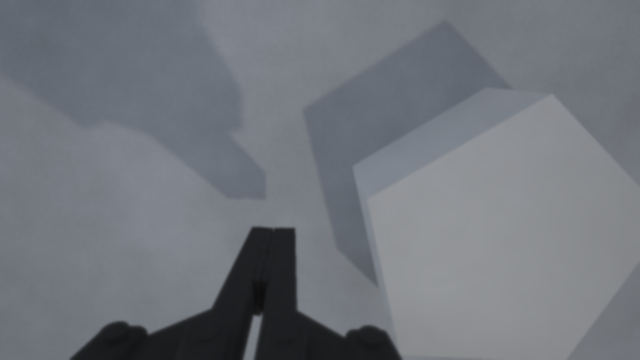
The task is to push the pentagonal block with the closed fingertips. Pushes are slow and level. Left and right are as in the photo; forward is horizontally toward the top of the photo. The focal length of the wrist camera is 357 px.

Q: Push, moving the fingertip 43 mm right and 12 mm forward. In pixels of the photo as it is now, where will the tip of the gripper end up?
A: [413, 206]

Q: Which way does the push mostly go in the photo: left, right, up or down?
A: right

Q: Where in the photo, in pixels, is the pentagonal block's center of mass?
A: [481, 229]

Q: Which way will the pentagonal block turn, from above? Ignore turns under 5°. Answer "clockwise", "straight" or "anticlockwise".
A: clockwise
